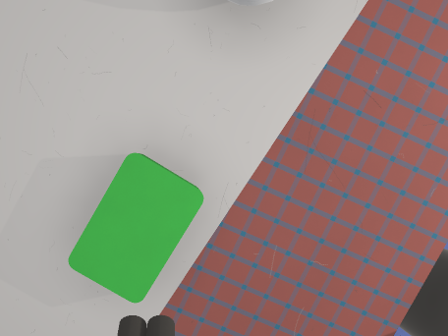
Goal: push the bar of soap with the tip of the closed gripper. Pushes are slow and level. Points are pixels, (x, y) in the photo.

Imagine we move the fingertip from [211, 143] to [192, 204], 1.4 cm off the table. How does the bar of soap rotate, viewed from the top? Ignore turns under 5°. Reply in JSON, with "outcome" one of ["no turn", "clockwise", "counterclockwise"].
{"outcome": "clockwise"}
